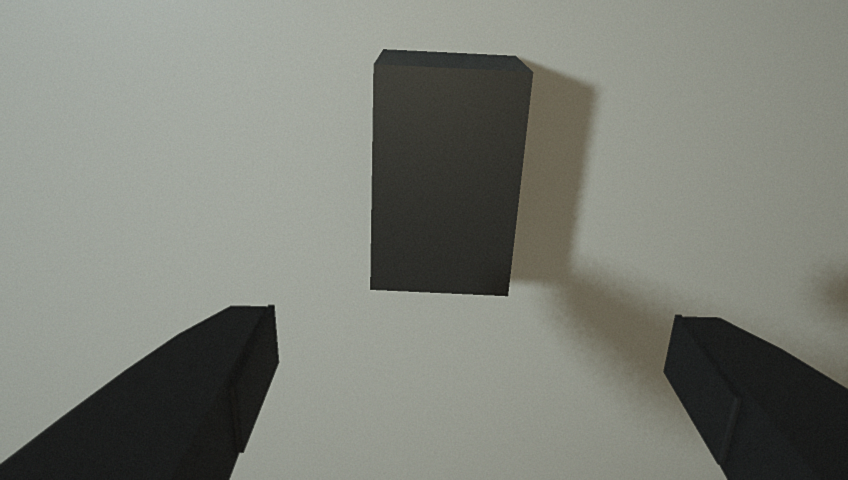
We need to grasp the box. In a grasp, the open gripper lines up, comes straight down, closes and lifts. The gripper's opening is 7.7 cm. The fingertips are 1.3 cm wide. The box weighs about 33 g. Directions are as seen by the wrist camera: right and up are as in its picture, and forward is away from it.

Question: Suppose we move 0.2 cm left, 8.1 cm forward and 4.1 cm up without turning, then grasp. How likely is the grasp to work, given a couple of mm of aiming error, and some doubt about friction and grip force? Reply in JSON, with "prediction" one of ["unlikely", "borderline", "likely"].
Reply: {"prediction": "likely"}

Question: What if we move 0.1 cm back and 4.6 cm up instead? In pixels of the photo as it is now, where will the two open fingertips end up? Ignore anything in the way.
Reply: (276, 100) and (669, 109)

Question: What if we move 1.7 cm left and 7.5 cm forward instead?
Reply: (279, 298) and (521, 304)

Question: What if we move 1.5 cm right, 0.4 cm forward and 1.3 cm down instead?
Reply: (354, 394) and (733, 404)

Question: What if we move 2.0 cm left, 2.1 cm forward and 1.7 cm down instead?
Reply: (212, 393) and (545, 402)

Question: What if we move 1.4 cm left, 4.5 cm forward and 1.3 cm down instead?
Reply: (264, 357) and (550, 364)

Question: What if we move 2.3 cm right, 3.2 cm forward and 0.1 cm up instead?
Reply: (399, 309) and (709, 316)

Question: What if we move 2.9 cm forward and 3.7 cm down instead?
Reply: (305, 469) and (621, 477)
